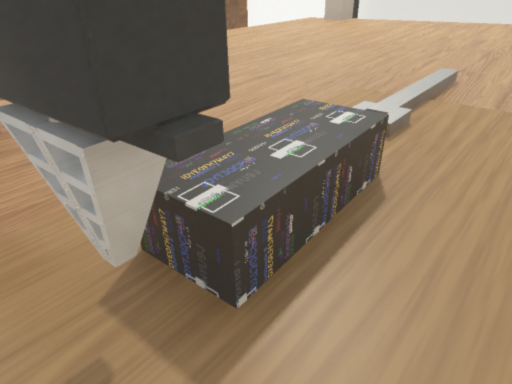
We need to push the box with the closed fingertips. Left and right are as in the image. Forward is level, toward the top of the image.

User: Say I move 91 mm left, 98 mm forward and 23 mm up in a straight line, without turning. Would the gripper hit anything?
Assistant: No
